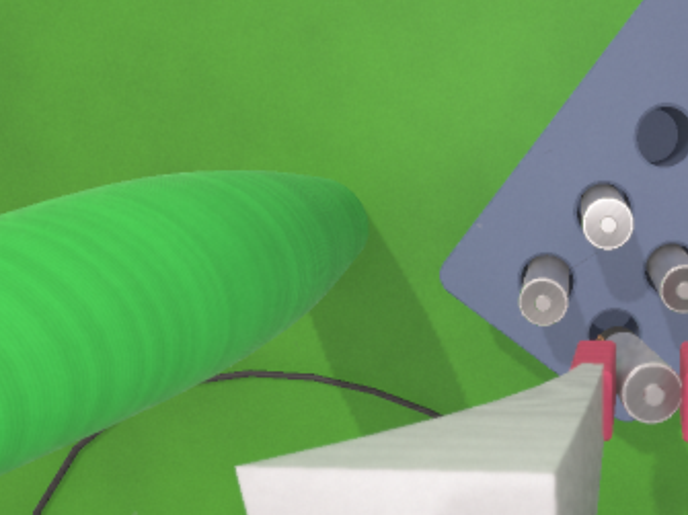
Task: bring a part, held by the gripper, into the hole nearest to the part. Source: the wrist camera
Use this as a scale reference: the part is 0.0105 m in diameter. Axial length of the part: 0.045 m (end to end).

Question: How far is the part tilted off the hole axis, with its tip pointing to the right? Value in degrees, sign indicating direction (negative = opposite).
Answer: -6

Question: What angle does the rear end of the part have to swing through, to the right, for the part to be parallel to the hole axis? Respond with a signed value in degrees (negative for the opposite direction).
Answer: -6

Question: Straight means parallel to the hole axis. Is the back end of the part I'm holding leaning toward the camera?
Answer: Yes.

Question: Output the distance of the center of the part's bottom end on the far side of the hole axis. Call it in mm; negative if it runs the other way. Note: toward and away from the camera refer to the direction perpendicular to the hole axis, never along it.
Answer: 0

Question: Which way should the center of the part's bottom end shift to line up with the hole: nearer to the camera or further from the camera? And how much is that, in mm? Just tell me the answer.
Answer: 0 mm

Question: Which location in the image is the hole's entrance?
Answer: (614, 335)

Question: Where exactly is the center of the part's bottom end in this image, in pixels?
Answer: (617, 348)

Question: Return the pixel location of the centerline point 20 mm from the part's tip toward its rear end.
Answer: (630, 365)

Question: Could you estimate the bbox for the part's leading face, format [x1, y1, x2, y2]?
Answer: [595, 326, 638, 369]

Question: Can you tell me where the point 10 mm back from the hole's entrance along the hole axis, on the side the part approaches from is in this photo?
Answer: (616, 348)

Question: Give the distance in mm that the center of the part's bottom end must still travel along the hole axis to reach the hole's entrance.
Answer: 11 mm

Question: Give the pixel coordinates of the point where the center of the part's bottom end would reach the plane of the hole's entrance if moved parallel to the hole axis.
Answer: (614, 334)

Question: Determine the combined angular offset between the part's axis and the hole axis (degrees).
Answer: 10
